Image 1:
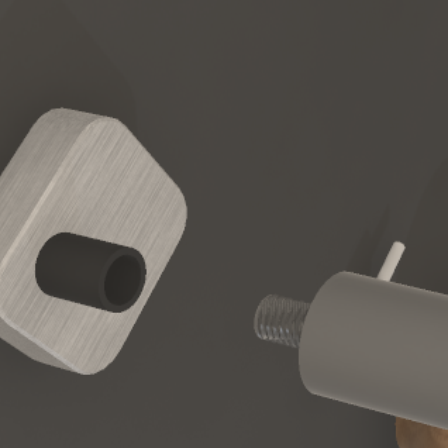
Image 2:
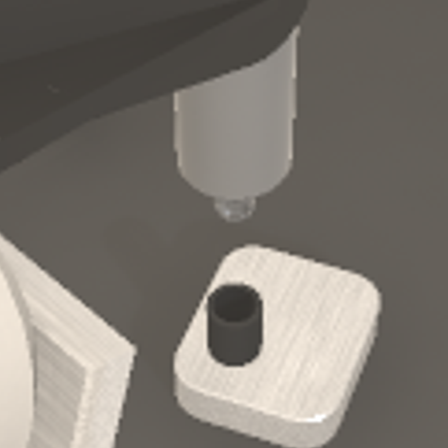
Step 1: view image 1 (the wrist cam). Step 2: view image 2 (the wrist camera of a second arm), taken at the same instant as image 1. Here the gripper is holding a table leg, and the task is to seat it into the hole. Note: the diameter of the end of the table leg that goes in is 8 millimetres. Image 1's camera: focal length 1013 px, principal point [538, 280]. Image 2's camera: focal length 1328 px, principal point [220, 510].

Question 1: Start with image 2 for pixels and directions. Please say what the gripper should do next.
It's lined up and straight, so push it straight in.
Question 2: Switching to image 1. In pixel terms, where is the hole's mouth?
[123, 280]
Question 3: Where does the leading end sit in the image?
[266, 316]
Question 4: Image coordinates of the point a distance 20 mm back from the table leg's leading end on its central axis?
[372, 343]
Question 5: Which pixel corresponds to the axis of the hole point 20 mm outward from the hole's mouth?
[218, 304]
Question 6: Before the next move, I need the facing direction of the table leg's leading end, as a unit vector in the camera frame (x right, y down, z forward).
[-0.93, -0.21, 0.29]
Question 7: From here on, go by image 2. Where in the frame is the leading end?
[234, 206]
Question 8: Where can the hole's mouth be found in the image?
[234, 304]
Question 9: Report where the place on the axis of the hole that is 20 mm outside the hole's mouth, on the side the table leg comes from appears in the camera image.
[234, 240]
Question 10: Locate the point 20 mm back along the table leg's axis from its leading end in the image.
[234, 126]
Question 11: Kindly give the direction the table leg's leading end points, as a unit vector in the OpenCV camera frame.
[0.01, 0.50, 0.87]
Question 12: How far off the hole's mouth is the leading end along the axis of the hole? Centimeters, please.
2.95 cm
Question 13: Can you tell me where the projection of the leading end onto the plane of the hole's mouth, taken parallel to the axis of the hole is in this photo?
[234, 304]
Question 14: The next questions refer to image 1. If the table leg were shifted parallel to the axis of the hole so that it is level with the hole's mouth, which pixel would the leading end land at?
[123, 280]
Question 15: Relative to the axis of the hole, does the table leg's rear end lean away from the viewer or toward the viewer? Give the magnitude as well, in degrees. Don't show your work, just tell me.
0°
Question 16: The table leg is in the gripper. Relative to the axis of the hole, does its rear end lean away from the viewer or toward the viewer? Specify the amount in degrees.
0°
